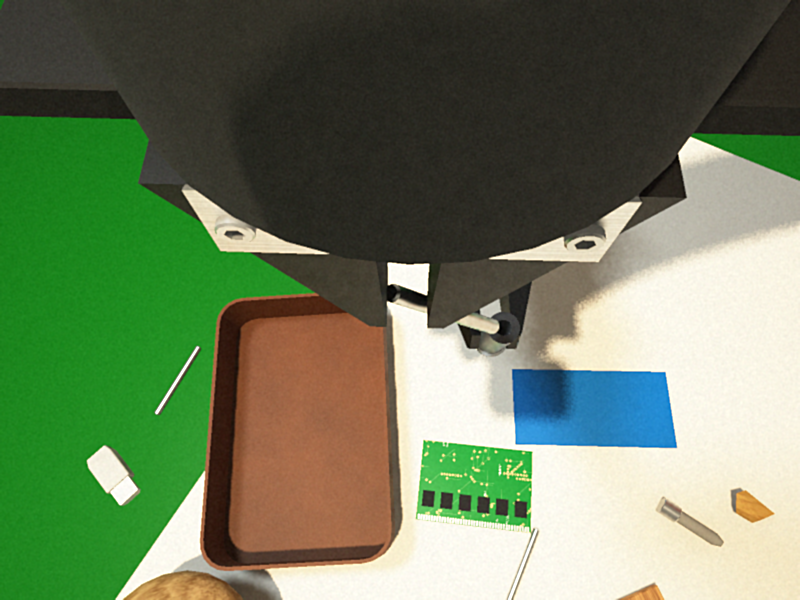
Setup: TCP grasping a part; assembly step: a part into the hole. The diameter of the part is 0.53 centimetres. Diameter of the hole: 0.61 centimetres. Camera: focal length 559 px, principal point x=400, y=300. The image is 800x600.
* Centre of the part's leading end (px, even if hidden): x=493, y=326
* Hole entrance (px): x=503, y=327
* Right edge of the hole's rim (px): x=511, y=327
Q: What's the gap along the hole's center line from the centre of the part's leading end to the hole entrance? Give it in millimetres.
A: Hard to tell when looking along the axis: roughly 0 to 19 mm. A look from the side would help.
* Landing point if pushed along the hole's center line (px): x=488, y=330
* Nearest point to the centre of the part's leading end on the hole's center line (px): x=508, y=323
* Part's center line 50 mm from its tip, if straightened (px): x=520, y=299
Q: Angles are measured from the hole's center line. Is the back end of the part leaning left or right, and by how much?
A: Left, 33°
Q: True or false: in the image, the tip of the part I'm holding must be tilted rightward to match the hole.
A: False
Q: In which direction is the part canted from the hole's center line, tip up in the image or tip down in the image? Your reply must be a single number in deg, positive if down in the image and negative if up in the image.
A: 1
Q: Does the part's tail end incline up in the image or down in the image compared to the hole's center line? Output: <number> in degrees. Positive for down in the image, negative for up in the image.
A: -1
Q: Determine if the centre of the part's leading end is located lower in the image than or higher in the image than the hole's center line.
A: Lower
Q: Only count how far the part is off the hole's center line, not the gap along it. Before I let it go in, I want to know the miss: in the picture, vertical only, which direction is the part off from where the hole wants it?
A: Down
